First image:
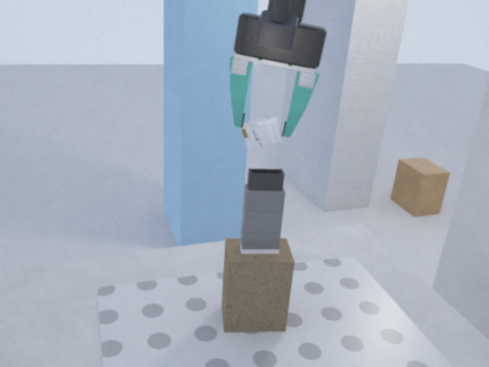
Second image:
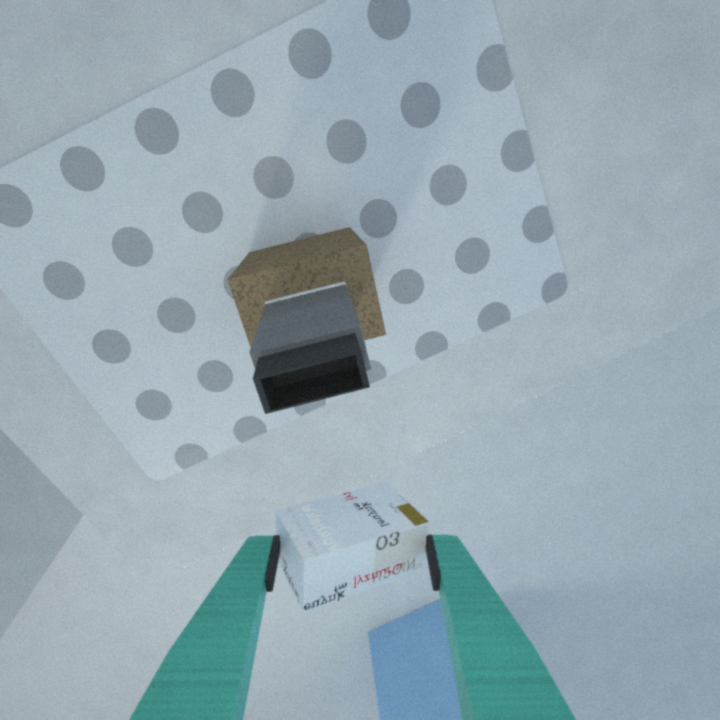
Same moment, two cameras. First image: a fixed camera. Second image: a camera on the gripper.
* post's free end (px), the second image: (312, 383)
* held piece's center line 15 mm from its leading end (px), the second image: (352, 542)
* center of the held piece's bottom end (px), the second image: (333, 517)

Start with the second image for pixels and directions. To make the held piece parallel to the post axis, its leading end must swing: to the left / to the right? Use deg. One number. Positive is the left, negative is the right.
-21

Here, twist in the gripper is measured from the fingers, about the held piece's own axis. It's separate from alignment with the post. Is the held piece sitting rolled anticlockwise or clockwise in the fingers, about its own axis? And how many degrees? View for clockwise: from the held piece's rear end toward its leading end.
2° clockwise
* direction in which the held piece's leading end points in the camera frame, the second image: [-0.46, -0.25, 0.85]
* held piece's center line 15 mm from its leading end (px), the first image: (262, 131)
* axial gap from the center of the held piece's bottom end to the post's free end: 18.1 mm
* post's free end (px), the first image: (266, 171)
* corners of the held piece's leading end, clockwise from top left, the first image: (250, 143), (284, 135), (282, 142), (247, 149)
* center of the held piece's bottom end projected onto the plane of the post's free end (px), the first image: (264, 156)
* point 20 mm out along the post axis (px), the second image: (313, 408)
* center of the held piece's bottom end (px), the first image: (266, 142)

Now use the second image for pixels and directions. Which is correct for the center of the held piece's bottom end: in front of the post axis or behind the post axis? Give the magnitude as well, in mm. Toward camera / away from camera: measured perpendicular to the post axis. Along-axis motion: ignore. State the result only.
45.5 mm behind

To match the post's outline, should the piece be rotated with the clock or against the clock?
against

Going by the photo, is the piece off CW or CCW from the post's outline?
It's off 17° CW.
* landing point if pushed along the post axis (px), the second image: (331, 486)
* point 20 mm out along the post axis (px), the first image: (267, 155)

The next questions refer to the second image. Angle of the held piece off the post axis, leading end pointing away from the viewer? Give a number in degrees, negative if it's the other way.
4

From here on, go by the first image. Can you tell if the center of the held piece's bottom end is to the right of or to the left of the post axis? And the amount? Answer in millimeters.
3.5 mm left

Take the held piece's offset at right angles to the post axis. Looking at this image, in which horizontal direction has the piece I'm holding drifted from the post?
To the left.
